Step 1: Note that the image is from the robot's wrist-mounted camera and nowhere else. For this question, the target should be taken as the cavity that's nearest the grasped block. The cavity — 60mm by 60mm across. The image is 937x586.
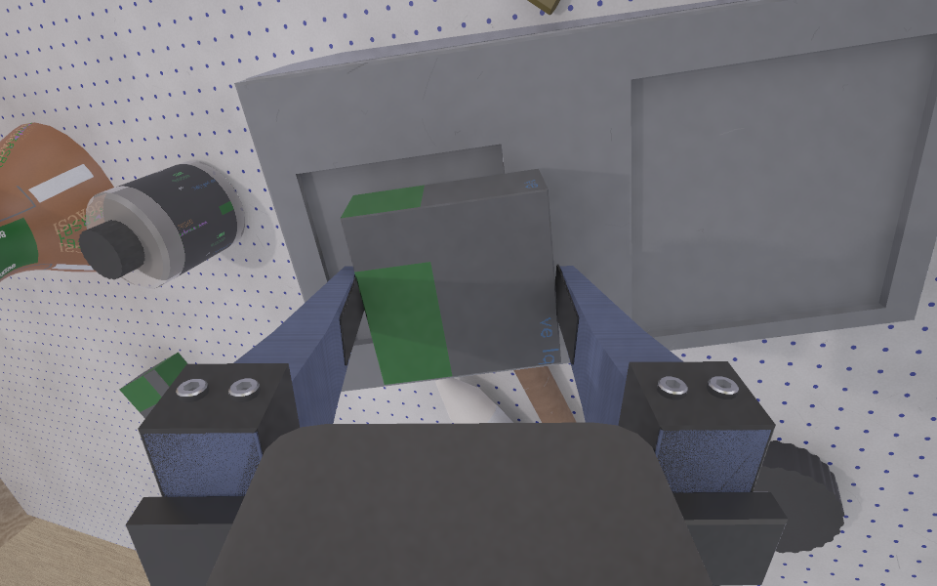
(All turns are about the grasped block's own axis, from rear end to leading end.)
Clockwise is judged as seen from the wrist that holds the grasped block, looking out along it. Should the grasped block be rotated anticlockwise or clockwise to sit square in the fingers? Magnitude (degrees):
8° clockwise
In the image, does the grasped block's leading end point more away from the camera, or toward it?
away
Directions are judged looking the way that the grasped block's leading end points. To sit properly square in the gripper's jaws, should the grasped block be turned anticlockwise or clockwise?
clockwise
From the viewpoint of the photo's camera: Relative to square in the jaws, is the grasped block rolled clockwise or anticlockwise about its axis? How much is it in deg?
8° anticlockwise
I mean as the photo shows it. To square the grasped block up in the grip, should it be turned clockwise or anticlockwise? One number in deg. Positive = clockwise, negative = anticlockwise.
8
